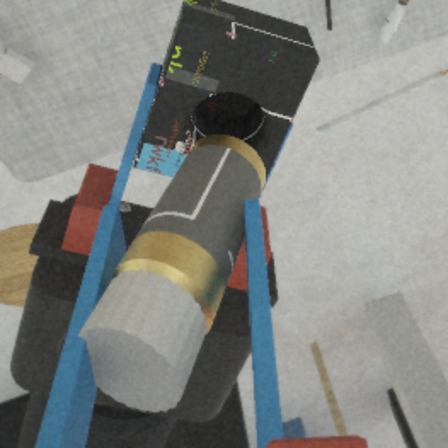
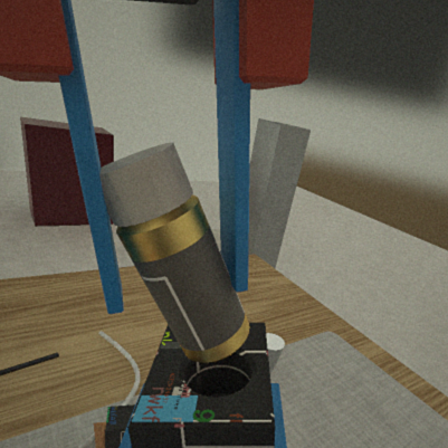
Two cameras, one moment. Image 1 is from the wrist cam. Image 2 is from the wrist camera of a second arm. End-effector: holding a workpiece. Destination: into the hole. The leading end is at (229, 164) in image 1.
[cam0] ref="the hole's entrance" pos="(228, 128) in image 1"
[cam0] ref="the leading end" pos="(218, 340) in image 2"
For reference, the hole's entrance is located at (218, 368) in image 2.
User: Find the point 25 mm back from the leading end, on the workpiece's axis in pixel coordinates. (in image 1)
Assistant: (196, 230)
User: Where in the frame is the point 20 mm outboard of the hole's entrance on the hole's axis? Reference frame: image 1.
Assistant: (229, 172)
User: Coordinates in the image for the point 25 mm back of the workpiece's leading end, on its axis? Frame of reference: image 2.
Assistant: (187, 276)
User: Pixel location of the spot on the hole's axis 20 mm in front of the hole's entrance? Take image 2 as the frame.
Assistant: (215, 318)
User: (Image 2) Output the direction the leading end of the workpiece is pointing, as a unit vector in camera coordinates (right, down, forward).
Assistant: [0.30, 0.81, 0.50]
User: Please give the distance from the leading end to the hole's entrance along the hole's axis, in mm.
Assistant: 13 mm
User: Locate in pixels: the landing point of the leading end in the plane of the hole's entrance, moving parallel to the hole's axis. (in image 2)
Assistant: (219, 372)
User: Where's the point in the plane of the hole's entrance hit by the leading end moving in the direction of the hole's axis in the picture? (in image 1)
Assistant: (228, 135)
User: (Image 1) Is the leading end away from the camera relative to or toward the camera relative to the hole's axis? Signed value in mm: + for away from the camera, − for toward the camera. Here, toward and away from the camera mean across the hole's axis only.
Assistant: +2
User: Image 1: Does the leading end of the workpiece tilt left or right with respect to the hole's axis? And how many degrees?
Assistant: Right, 19°
